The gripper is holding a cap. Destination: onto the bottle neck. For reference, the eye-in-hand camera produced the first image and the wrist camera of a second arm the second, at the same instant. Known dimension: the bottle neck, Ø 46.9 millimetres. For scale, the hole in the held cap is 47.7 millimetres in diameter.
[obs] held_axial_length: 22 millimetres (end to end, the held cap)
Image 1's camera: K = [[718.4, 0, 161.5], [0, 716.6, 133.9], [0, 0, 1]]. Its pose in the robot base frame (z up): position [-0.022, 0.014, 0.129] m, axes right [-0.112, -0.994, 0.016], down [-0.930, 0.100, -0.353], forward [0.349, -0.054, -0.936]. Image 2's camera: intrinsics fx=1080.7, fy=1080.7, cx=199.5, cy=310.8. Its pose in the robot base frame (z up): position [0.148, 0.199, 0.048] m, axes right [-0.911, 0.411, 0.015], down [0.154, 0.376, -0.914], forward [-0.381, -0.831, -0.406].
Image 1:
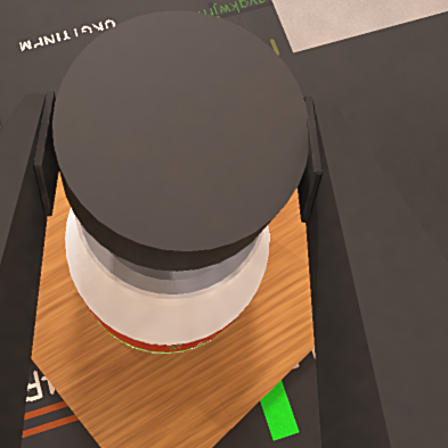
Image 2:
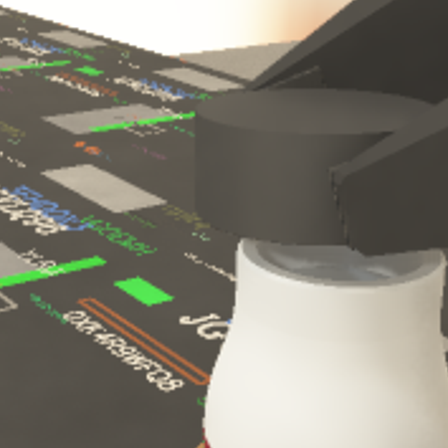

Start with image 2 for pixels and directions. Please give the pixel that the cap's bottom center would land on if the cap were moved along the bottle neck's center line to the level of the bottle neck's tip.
(311, 251)
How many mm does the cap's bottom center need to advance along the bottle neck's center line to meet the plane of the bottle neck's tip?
10 mm
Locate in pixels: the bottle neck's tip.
(341, 249)
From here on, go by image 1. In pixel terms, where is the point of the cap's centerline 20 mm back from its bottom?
(181, 127)
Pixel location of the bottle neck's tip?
(171, 200)
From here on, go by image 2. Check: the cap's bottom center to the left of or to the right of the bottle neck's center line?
Left
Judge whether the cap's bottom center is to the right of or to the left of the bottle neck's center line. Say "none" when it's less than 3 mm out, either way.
Left
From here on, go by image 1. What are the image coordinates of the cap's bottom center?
(173, 158)
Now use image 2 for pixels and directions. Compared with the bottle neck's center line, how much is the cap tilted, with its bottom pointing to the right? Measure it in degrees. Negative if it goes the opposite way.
1
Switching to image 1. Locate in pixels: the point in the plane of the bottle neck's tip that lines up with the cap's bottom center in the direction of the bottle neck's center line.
(172, 171)
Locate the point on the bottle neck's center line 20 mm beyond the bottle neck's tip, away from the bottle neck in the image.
(173, 175)
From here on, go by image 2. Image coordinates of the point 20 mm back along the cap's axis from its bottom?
(317, 120)
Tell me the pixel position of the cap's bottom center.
(313, 210)
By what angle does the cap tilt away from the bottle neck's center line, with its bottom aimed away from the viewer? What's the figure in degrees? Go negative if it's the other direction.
-3
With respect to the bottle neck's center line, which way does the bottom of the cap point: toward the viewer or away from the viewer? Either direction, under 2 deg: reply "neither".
Toward
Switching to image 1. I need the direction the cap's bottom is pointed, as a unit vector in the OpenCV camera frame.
[-0.07, 0.35, 0.93]
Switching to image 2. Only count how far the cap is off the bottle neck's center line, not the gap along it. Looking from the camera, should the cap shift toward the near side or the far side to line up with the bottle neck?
Far side
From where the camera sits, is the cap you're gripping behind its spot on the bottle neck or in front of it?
In front
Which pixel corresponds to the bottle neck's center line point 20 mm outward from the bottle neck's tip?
(347, 163)
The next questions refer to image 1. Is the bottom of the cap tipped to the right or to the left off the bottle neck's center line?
Left
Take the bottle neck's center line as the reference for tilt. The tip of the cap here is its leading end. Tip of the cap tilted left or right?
Left
